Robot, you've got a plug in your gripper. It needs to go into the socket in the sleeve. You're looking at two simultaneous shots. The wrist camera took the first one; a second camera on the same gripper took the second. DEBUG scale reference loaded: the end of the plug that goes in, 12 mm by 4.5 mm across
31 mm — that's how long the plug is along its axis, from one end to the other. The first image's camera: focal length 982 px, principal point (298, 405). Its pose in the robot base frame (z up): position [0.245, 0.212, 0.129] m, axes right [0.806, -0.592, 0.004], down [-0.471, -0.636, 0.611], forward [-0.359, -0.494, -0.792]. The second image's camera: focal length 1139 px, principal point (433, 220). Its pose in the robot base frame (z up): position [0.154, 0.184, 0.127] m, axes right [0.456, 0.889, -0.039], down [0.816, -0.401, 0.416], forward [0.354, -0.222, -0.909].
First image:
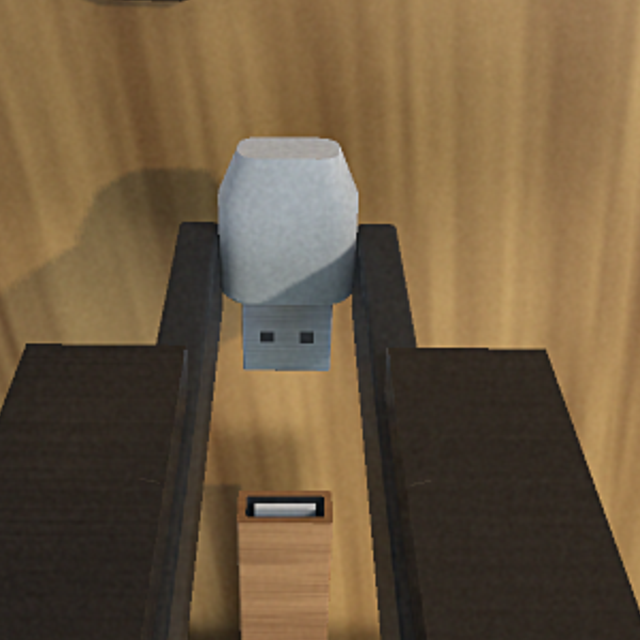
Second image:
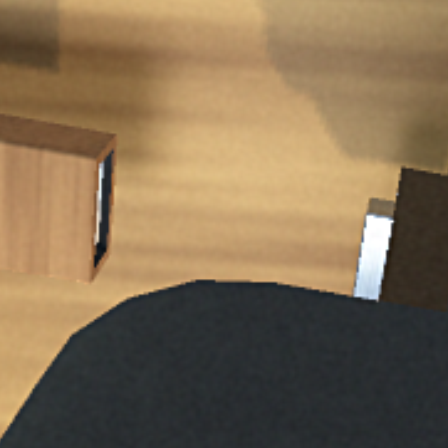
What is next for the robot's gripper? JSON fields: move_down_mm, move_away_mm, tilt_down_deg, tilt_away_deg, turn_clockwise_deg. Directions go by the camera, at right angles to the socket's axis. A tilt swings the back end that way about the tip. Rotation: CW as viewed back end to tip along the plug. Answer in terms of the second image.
{"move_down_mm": -0.1, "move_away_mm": 0.1, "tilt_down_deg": 0, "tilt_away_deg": 0, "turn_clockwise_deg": 0}
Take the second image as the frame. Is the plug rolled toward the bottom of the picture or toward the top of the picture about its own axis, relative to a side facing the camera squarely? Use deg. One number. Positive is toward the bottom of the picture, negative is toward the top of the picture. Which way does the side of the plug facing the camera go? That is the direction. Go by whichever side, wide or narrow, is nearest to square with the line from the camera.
27
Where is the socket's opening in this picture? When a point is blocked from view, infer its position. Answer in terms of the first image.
(285, 506)
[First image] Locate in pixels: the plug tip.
(286, 362)
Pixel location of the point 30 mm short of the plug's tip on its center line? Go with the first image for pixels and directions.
(288, 159)
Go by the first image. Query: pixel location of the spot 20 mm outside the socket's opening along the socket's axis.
(286, 405)
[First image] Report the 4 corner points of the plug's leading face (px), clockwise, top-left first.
(244, 352), (329, 353), (330, 372), (243, 371)
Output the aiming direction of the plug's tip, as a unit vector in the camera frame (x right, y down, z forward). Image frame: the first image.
[-0.02, 0.79, 0.61]
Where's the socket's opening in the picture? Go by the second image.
(103, 209)
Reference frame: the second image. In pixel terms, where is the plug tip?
(359, 254)
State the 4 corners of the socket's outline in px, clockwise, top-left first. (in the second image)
(113, 148), (107, 250), (93, 269), (99, 164)
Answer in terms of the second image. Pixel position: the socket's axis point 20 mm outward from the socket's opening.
(289, 241)
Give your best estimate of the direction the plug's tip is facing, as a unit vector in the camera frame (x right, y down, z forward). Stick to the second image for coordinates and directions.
[-0.98, -0.17, -0.04]
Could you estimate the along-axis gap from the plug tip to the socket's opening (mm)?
27.7 mm
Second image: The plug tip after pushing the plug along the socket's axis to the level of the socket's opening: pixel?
(103, 209)
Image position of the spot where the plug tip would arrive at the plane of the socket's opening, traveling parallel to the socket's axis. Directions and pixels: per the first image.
(285, 506)
